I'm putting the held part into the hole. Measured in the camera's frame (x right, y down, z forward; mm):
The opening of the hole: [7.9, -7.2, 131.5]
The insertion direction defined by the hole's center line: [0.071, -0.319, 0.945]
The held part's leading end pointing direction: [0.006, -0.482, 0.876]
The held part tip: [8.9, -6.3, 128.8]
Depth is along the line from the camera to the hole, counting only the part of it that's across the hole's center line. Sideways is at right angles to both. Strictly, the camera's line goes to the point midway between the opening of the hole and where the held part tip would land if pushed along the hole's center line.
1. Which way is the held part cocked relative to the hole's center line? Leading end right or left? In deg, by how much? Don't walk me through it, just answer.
3.8° left
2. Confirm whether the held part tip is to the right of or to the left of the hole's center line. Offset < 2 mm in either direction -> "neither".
neither
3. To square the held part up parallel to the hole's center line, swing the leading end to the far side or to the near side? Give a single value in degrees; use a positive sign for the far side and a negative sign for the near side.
10.2
